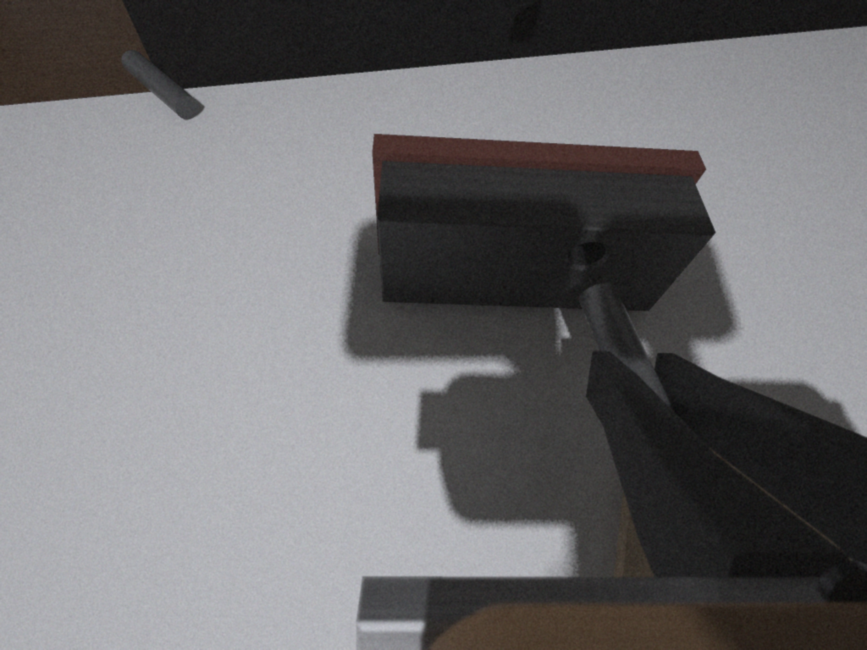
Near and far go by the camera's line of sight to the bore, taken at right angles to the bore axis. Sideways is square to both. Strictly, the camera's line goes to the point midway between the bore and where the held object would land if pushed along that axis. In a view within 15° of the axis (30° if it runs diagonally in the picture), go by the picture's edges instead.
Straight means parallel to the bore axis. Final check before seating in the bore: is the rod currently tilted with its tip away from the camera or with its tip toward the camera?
It is tilted with its tip 4° toward the camera.
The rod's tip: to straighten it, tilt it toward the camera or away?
Away, by 4°.
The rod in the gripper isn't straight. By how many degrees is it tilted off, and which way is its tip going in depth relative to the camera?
4°, tip toward the camera
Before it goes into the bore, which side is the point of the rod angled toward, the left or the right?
It's angled toward the left.
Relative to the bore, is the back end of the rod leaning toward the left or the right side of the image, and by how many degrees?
Toward the right side, 10 degrees
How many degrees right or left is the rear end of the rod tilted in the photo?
10° right.
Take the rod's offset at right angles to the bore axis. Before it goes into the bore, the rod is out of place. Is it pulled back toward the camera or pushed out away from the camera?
Pushed out
